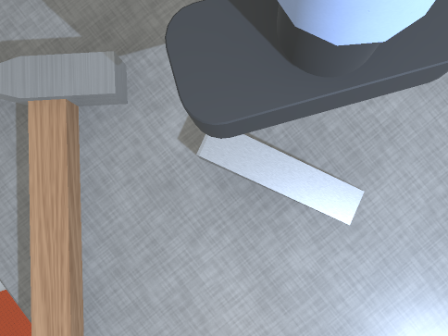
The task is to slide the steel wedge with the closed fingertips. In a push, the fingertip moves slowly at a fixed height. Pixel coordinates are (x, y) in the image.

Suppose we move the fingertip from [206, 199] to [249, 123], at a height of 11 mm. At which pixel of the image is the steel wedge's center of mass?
[262, 165]

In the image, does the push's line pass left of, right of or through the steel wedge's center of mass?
Left of it

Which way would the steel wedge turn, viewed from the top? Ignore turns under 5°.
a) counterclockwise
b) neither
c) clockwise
c
